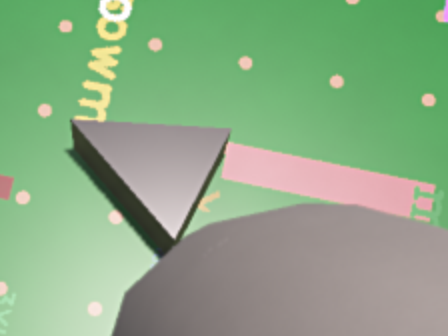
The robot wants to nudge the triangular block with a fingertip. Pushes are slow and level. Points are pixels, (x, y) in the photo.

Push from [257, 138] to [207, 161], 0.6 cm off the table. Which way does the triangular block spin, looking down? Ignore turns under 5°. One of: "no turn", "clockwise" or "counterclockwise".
no turn
